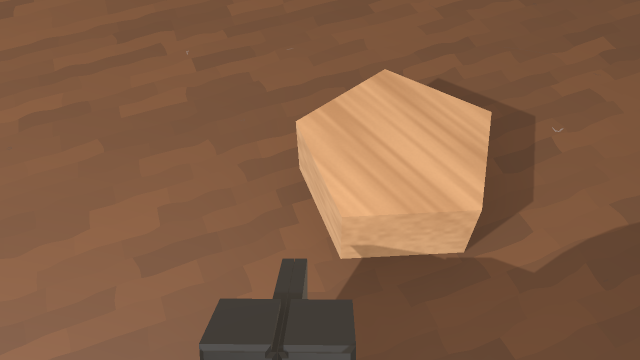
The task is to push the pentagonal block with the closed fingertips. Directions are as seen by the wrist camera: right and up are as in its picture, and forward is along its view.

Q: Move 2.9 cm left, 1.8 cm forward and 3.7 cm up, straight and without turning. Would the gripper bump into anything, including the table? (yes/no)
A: no
